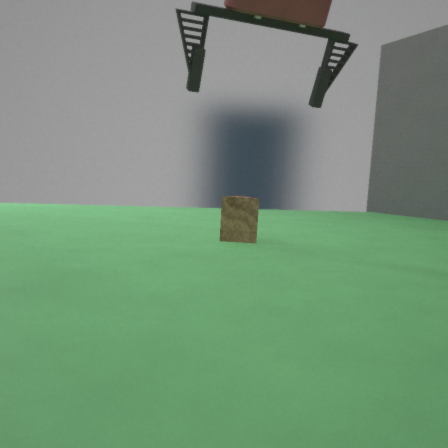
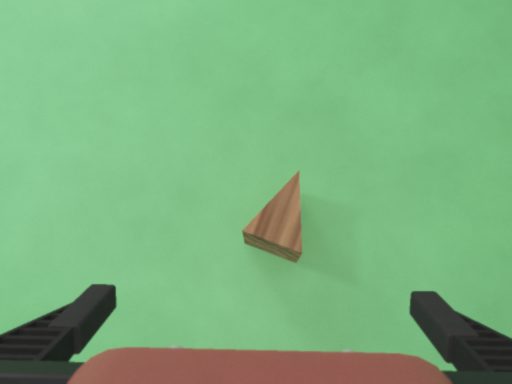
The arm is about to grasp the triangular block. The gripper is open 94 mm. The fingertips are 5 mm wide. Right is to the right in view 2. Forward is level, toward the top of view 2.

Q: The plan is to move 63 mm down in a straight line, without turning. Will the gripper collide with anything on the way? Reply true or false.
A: false
